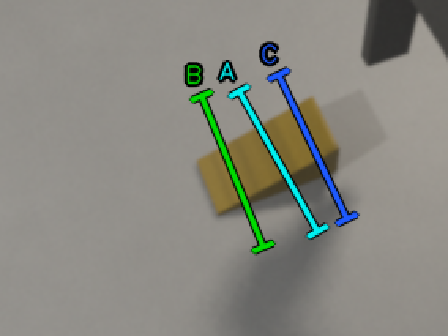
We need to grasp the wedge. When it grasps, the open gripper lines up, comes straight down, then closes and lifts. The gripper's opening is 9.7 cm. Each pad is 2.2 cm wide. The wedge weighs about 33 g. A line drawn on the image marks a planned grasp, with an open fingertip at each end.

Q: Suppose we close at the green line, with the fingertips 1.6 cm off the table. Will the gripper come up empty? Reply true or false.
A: true
